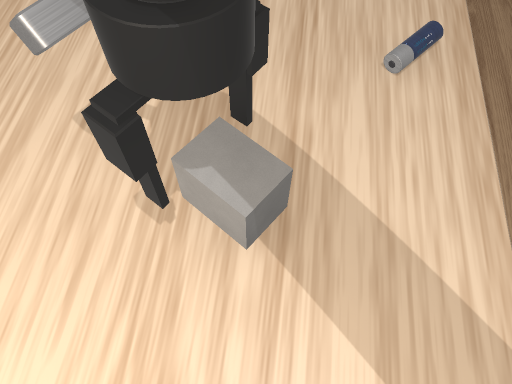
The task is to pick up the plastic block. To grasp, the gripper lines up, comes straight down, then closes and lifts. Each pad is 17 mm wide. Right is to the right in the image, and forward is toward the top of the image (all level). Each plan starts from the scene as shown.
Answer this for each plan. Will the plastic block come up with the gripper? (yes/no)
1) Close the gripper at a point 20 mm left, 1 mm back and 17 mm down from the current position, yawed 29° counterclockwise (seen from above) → no
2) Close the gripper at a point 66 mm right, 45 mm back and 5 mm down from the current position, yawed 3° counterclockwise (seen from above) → no
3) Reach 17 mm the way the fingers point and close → yes
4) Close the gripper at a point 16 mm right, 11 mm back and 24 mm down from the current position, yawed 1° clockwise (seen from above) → yes
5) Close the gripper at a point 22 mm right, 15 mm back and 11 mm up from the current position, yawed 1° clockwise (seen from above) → yes
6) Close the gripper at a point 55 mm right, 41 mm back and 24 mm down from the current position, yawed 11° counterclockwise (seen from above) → no
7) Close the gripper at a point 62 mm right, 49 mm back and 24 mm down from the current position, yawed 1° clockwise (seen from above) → no
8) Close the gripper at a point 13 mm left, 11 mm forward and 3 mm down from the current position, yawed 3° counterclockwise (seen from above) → no
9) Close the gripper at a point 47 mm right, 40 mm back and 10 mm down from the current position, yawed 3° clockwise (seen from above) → yes
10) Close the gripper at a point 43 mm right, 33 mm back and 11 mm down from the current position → yes
